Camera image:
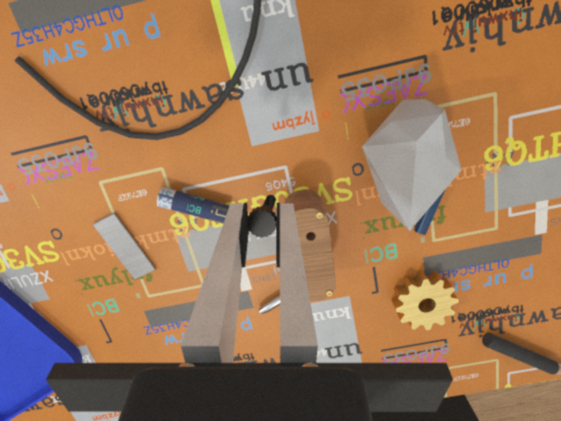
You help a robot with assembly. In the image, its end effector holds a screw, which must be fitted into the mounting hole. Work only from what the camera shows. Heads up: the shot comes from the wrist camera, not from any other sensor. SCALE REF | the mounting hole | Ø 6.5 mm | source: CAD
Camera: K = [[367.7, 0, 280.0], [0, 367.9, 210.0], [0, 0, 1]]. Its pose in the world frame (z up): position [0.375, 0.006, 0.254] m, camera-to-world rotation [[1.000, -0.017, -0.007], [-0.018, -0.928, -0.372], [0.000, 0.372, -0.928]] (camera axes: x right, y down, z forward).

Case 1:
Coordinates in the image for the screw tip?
x=270, y=199
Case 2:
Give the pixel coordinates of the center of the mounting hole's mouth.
x=310, y=236
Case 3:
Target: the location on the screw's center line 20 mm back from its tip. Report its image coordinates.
x=265, y=212
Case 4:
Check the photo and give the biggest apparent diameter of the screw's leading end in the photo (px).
10
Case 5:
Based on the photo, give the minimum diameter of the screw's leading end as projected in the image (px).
10
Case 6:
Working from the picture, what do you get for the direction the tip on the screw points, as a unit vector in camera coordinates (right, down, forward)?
[0.11, -0.37, 0.92]
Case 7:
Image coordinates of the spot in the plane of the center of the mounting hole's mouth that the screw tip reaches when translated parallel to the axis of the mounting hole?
x=271, y=186
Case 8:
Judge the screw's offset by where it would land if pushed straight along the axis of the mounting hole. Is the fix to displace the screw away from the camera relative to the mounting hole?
Yes
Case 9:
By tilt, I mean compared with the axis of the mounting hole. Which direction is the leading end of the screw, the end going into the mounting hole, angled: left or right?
right
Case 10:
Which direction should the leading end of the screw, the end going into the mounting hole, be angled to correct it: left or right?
left
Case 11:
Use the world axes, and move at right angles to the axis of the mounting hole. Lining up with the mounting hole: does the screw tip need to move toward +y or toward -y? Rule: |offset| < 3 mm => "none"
-y
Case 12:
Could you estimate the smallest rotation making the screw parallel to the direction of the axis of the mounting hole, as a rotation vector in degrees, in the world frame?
[0, 6, 0]
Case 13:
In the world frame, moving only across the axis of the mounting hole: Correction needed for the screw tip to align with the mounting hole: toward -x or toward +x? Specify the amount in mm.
25 mm +x
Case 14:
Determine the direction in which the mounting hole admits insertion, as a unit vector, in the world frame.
[0.00, 0.00, -1.00]
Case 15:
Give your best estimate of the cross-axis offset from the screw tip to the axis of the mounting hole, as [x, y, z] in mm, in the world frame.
[24.6, -34.9, 0.0]
